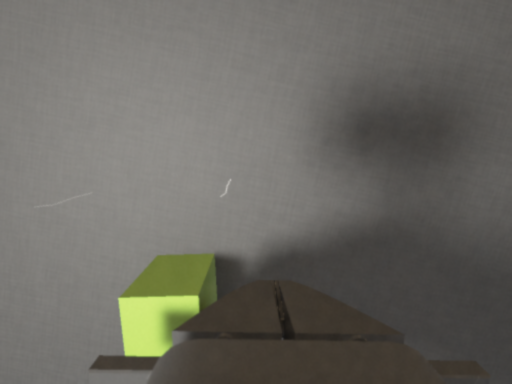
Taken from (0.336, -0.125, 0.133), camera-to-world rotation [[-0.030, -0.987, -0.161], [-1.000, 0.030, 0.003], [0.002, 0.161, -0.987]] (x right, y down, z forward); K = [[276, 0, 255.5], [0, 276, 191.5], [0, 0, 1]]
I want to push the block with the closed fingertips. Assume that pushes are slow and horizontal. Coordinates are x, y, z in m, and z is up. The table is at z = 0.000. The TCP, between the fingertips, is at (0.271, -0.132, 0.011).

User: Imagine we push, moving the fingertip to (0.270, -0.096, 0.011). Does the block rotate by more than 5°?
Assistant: No.

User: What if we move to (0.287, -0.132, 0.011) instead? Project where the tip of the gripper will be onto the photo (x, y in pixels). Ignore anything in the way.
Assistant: (273, 254)
